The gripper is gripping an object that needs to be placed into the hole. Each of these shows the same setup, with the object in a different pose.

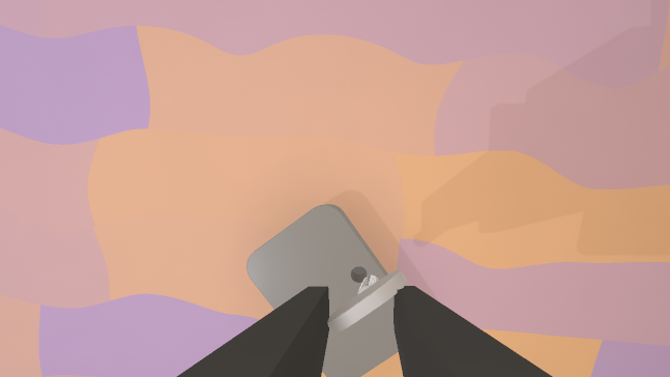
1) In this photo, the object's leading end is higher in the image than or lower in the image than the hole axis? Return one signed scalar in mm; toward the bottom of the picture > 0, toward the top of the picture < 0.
-1
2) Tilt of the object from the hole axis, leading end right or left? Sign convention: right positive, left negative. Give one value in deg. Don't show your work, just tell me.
4
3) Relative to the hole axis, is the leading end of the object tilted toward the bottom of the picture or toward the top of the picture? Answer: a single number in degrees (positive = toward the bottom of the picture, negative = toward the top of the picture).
5
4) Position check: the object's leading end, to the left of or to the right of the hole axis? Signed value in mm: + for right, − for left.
6
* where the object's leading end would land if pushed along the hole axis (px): (370,272)
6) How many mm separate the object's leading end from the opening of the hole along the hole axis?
Unclear from nearly end-on: probably 11 to 32 mm. A side view would help.

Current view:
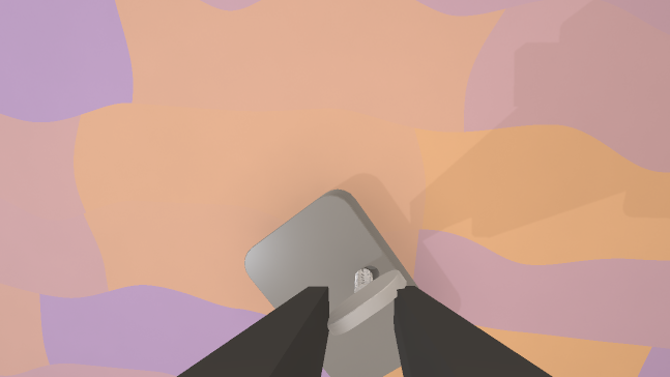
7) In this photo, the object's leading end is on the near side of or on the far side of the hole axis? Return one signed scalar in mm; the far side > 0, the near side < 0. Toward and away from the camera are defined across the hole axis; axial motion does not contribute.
1
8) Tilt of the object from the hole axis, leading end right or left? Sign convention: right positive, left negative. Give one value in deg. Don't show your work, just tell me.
-3
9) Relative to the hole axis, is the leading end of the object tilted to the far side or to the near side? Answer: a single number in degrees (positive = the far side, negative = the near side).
7
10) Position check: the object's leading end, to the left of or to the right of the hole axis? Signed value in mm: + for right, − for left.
-3
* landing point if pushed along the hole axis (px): (364,275)
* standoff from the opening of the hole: 2 mm

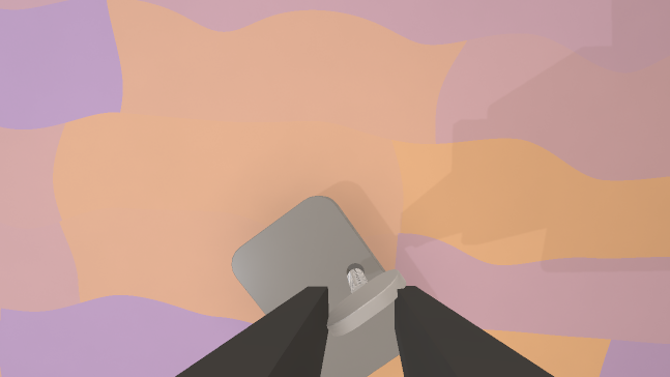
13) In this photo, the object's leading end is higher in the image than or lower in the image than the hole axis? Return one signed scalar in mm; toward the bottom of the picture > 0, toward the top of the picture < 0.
0
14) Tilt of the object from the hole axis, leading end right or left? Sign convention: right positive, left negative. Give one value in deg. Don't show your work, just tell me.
-3
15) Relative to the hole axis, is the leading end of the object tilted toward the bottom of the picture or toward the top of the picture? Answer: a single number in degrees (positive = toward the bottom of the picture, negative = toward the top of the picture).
0
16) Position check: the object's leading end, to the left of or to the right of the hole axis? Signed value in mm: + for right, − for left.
0
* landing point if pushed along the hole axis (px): (355,272)
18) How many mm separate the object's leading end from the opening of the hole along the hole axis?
Unclear from nearly end-on: probably 0 to 16 mm. A side view would help.

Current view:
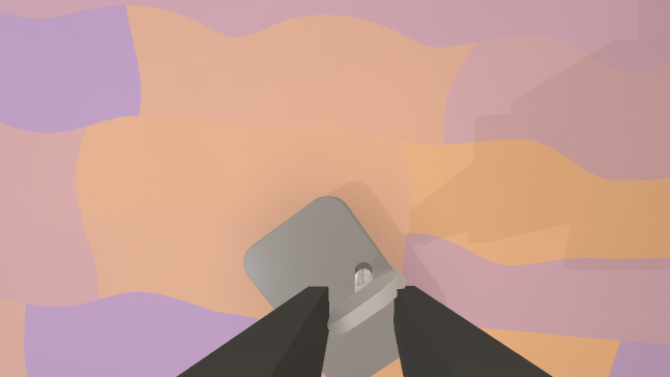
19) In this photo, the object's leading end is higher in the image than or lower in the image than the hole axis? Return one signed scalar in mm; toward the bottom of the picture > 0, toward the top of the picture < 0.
0
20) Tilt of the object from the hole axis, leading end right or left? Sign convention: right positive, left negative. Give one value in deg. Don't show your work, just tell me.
0
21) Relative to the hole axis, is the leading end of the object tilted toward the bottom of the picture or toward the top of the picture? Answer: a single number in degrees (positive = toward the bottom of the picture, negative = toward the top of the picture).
0
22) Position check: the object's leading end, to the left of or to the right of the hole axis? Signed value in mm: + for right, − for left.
0
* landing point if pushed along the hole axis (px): (363,270)
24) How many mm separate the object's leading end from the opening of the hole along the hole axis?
Unclear from nearly end-on: probably 0 to 20 mm. A side view would help.

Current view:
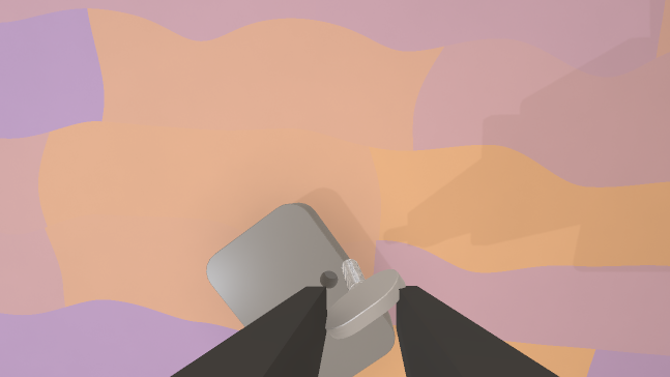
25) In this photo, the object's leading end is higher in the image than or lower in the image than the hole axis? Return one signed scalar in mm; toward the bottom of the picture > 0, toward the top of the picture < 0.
-8
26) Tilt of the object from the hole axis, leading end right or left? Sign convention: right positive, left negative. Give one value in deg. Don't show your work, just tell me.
-8
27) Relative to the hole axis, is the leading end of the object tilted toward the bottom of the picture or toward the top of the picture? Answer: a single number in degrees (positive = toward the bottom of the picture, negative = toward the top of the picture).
-7
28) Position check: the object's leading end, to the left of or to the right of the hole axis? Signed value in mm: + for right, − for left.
10
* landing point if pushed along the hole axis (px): (350,262)
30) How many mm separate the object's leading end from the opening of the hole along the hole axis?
Unclear from nearly end-on: probably 0 to 16 mm. A side view would help.

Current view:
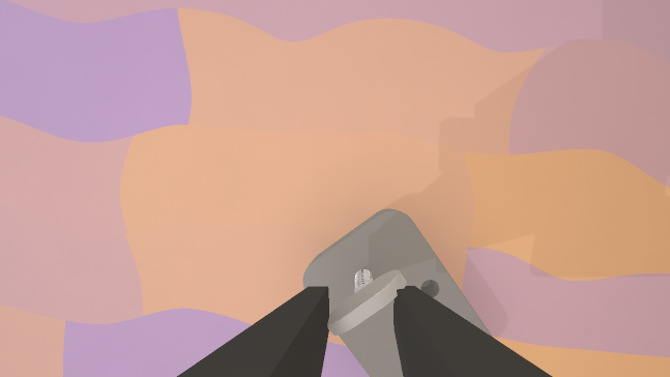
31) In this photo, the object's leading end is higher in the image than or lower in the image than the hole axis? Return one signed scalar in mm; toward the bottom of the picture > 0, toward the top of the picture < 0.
-6
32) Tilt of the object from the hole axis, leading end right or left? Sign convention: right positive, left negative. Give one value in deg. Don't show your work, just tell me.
0
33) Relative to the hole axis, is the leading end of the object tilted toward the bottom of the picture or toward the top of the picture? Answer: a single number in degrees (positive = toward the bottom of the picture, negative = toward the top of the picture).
0
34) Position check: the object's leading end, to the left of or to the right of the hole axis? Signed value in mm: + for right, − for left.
-31
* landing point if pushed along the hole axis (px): (363,276)
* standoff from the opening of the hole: 3 mm
